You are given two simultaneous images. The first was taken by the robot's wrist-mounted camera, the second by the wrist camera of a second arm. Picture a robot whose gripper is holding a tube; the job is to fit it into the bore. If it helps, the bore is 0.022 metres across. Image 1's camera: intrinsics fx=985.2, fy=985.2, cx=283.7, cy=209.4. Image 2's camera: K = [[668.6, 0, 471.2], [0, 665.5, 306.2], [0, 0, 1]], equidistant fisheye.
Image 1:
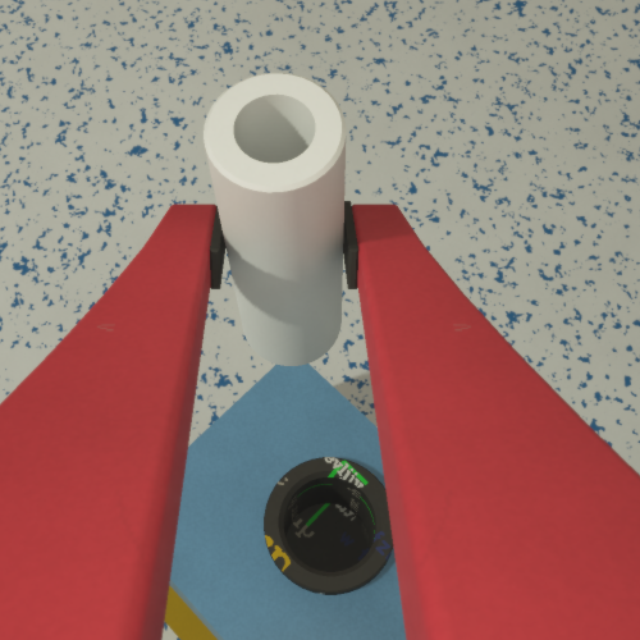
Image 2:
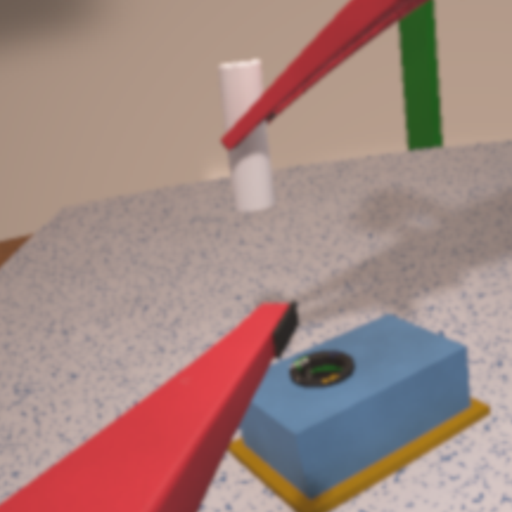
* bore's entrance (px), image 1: (330, 522)
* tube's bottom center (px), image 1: (291, 318)
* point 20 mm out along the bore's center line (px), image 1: (332, 500)
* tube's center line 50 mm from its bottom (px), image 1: (278, 168)
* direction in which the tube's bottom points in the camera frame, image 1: [0.04, 0.48, 0.88]
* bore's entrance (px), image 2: (321, 365)
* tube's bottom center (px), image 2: (254, 204)
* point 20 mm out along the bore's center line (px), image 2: (314, 327)
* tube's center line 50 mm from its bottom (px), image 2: (241, 86)
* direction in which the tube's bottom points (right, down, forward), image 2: [0.02, 0.90, 0.44]
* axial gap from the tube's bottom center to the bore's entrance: 81.8 mm
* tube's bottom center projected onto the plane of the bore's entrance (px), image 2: (285, 375)
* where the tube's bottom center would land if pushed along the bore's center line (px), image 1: (294, 456)
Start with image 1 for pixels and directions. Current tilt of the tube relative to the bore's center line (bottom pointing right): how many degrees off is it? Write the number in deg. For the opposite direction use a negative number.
1.5
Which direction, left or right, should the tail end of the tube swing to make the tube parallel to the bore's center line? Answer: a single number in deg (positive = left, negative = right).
-1.5
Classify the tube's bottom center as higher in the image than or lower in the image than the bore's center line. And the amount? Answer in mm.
higher, 15.7 mm
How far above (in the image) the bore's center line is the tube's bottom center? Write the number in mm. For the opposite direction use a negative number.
15.7
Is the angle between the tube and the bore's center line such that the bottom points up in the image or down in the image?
up
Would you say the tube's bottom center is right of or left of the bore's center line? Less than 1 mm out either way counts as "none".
left
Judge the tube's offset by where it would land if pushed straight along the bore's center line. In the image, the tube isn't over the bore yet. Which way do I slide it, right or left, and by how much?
Right, 8.2 mm
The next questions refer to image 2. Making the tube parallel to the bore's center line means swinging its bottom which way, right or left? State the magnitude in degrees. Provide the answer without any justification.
right, 1.1°
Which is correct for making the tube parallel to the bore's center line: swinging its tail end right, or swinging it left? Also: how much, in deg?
left, 1.1°
